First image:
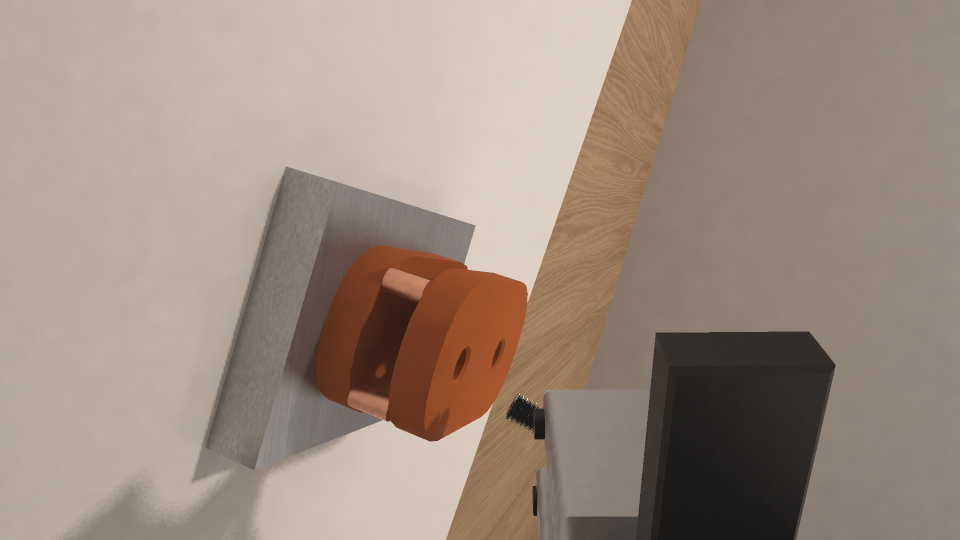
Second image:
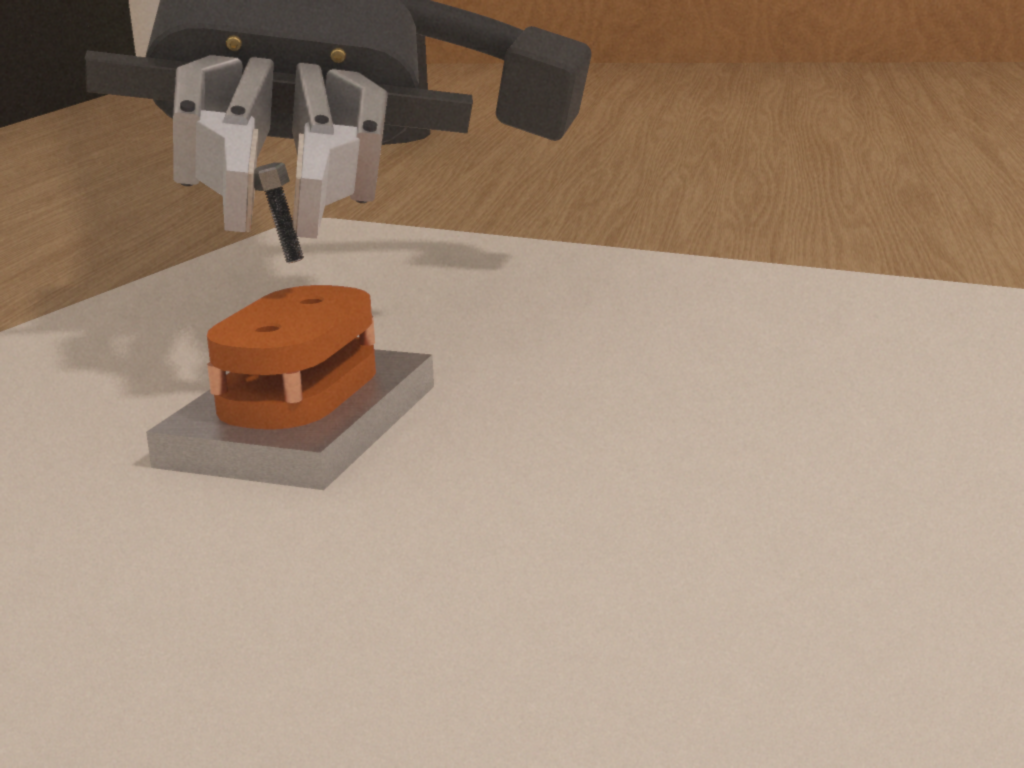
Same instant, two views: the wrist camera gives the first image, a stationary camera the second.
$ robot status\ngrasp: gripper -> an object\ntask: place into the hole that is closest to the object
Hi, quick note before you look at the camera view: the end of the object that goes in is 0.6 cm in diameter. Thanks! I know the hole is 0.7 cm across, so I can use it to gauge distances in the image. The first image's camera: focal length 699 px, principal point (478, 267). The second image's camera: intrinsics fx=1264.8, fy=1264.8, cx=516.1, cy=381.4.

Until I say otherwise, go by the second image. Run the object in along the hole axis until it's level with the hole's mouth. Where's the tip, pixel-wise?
(298, 299)
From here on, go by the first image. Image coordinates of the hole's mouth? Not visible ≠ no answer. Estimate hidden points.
(461, 365)
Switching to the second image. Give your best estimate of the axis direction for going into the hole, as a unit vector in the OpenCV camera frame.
[0.03, 0.93, 0.36]
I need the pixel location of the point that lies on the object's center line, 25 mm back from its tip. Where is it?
(271, 181)
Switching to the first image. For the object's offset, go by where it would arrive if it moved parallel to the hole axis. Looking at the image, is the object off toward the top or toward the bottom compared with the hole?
It's off toward the bottom of the image.
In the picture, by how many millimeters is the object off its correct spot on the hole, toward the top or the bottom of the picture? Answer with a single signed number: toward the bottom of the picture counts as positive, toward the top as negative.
+4 mm
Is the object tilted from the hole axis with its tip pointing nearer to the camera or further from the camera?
nearer
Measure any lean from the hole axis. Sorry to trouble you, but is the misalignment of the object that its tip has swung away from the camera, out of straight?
No
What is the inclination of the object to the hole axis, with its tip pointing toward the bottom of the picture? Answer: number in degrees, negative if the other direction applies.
-9
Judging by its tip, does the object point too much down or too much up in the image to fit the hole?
up
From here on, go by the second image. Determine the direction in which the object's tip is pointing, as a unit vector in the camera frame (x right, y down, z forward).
[0.22, 0.90, 0.36]
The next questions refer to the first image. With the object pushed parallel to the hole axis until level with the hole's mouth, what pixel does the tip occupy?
(456, 384)
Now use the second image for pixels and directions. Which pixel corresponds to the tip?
(295, 260)
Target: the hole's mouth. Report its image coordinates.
(310, 300)
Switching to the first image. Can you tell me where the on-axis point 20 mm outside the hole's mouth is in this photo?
(552, 398)
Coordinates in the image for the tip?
(511, 405)
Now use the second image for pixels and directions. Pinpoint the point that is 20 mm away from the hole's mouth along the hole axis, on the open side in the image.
(305, 237)
